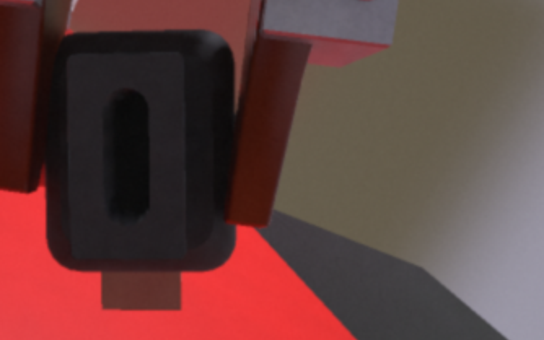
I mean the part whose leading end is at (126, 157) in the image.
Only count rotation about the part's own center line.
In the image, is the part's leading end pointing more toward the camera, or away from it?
toward
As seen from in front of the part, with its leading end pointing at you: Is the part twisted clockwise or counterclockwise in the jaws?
counterclockwise
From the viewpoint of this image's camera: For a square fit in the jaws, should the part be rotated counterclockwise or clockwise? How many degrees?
9° clockwise
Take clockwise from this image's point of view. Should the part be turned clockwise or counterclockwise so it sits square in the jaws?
clockwise
